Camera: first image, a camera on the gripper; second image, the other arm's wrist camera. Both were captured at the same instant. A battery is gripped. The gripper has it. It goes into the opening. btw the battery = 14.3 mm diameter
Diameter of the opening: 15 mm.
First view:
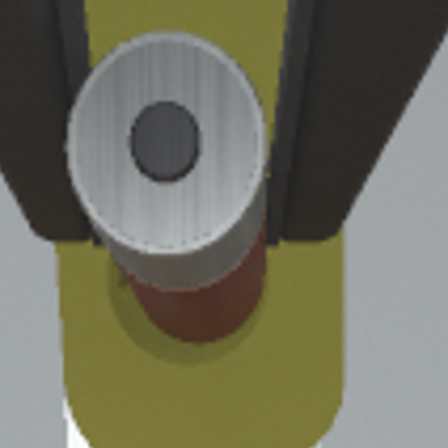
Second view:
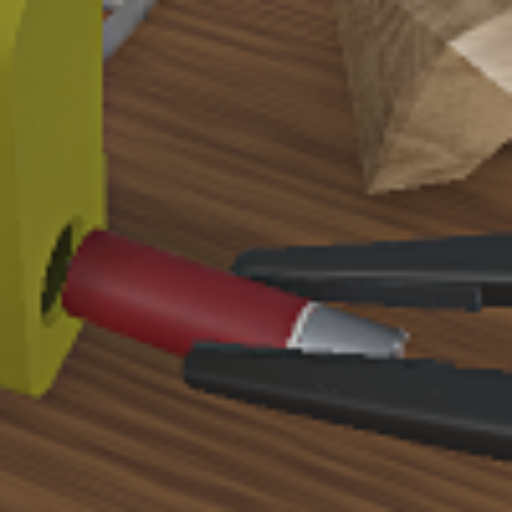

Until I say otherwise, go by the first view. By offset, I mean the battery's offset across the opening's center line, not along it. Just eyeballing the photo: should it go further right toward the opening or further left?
It should go further left.

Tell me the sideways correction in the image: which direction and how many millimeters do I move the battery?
Left, 1.2 mm

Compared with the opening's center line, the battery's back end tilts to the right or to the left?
Left

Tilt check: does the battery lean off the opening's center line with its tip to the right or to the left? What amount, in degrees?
Right, 5°

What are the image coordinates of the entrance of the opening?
(188, 277)

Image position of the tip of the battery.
(199, 273)

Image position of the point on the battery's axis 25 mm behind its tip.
(186, 223)

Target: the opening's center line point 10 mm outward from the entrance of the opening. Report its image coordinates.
(191, 260)

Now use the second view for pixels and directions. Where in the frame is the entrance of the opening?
(63, 271)

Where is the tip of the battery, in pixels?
(81, 270)

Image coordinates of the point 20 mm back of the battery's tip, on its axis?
(201, 313)

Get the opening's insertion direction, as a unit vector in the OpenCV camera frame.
[-0.95, -0.21, 0.21]

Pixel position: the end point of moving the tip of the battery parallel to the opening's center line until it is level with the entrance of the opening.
(66, 266)

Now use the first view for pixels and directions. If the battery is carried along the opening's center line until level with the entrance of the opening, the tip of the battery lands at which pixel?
(198, 277)
